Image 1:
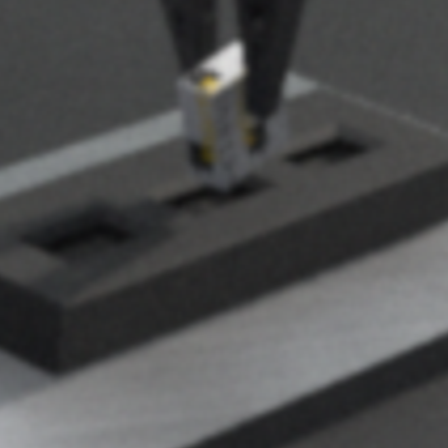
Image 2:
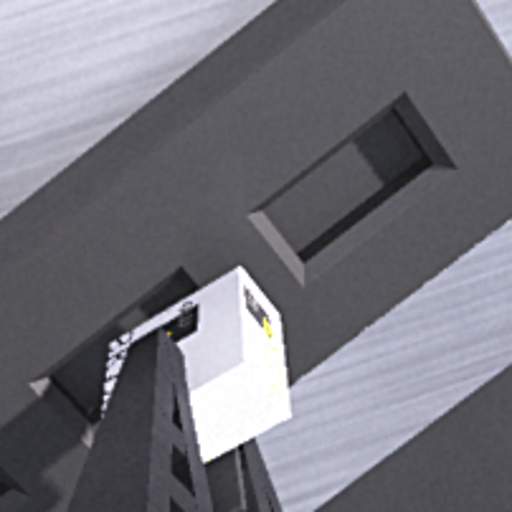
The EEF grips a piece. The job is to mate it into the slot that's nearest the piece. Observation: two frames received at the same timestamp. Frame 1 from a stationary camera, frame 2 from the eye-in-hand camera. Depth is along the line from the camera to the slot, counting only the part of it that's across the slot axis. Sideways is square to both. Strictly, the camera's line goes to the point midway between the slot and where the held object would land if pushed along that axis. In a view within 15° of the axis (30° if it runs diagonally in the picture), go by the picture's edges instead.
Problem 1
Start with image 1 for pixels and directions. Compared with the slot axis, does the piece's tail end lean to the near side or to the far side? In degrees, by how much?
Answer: near side, 10 deg
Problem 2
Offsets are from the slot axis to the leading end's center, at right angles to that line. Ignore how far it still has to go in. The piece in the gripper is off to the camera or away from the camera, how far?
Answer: Away from the camera, 7.8 mm.
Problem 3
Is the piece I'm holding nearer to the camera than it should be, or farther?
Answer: It's farther than it should be.
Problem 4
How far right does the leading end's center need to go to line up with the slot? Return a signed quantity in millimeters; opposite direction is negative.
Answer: -5.3
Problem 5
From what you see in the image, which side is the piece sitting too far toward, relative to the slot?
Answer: The right
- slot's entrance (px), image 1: (210, 188)
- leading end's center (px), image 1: (240, 161)
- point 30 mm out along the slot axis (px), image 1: (225, 47)
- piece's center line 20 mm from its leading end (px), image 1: (229, 75)
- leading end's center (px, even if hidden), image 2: (193, 327)
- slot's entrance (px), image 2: (135, 360)
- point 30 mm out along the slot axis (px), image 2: (186, 487)
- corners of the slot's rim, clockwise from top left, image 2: (48, 384), (178, 284), (222, 335), (95, 433)
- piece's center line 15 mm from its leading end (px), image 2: (193, 395)
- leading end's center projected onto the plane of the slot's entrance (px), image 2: (187, 316)
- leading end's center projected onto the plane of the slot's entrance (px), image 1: (238, 177)
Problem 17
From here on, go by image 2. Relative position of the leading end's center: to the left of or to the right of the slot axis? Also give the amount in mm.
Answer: right, 9.0 mm
